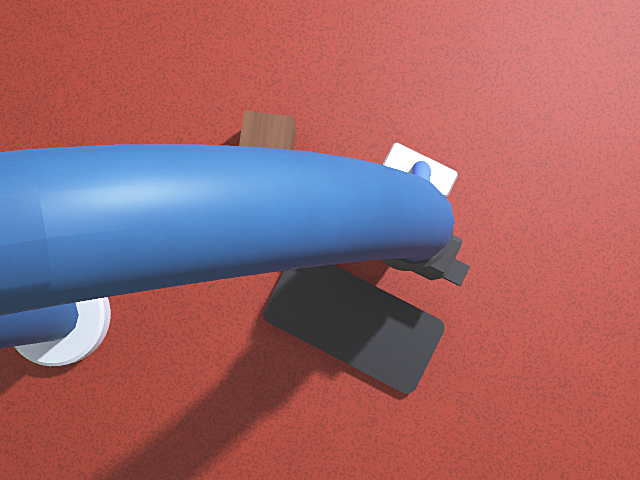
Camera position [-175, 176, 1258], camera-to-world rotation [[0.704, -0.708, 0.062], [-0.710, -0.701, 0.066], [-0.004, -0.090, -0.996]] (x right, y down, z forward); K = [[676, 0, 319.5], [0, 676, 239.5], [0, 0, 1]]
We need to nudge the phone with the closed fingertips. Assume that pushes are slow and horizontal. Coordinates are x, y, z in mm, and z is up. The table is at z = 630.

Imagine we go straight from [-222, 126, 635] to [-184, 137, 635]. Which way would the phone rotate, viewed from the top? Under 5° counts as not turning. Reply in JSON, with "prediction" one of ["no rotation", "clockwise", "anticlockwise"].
{"prediction": "no rotation"}
